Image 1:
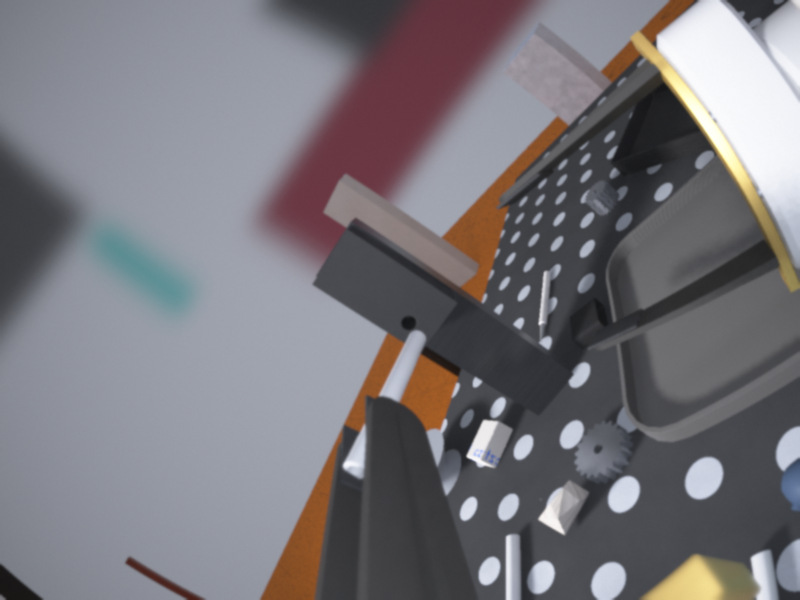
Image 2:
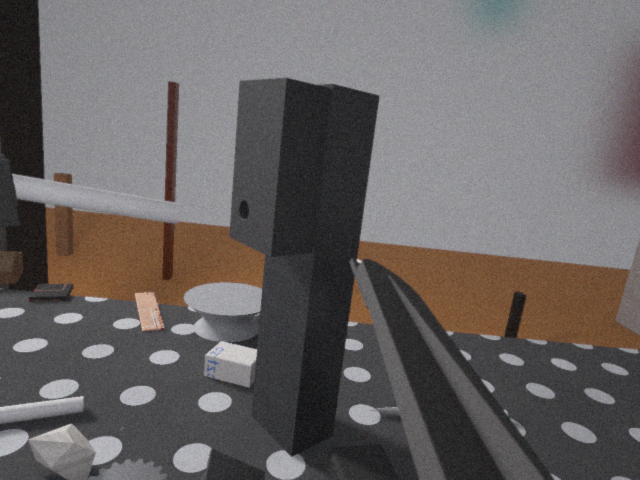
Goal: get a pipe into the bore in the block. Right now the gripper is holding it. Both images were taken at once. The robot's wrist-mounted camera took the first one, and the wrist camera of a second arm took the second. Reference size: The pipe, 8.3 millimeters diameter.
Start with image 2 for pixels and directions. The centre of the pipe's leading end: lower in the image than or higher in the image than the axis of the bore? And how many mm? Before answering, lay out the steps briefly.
Tip at (178, 213), bore at (243, 210)
Gap along the axis ≈ 32.6 mm
Pushed straight in, it lands at (249, 212)
Its miss has a component of 2.3 px down in the image
Scale that way ≈ 2.2 px/mm
Offset = 2.3 / 2.2 = 1.0 mm
Final answer: 1.0 mm lower
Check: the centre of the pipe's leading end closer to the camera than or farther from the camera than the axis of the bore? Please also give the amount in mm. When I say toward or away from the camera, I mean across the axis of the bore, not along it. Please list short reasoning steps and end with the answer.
Image 2: tip at (178, 213), bore at (243, 210)
Image 1: tip at (417, 338), bore at (409, 323)
Let g be the gap along the axis, d the offset away from image 2's camera, and s the offset downward in image 2
s ≈ 1.1 mm
In image 2 it looks 25.7 mm out along the axis: 0.86 g + 0.5 d = 25.7
In image 1 it looks 7.5 mm out along the axis: 0.34 g + 0.83 d + 0.45 s = 7.5
Solving: g = 32.8 mm, d = -5.0 mm
Final answer: 5.0 mm closer
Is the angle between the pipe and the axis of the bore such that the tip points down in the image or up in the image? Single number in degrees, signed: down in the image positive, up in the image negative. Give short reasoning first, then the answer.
Tip at (178, 213)
50 mm back along its center line: (29, 188)
If it were straight, that would be at (25, 216)
The difference has a component of 29.0 px up in the image
At about 3.0 px/mm, that's 29.0 / 3.0 = 9.7 mm
Its tail end leans asin(9.7 / 50) = 11° that way, so its tip points down in the image
Final answer: 11
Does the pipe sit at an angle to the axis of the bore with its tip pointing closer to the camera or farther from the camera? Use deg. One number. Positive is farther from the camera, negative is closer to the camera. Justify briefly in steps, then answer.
If it were straight, the pipe would be seen about 68° from end-on
It's seen about 85° from end-on
Its tail end leans 85 - 68 = 17° farther from the camera, so its tip points closer to the camera
Final answer: -17
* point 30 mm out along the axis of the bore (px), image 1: (411, 343)
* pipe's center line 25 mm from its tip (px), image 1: (403, 368)
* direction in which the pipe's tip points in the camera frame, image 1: [0.27, -0.44, 0.86]
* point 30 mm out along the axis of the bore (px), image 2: (179, 211)
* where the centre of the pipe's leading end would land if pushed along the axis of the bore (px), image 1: (414, 316)
